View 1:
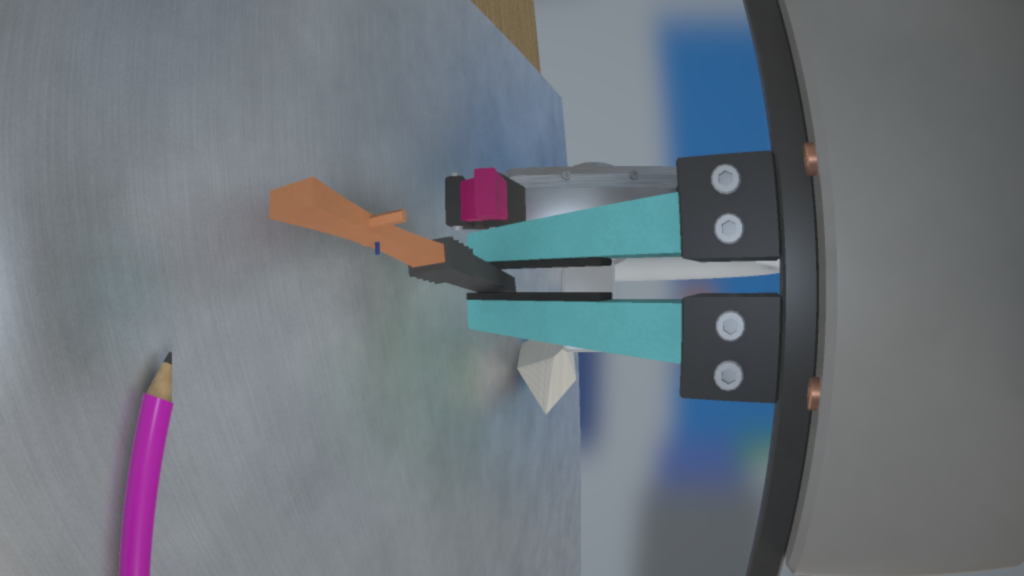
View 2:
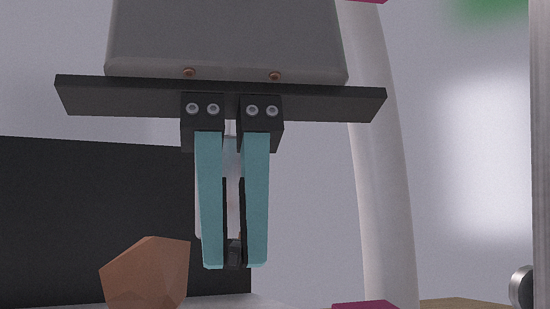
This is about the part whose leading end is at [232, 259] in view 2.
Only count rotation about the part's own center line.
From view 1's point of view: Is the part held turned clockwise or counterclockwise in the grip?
counterclockwise
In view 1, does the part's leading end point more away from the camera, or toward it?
away
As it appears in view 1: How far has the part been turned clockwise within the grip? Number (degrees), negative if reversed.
-7
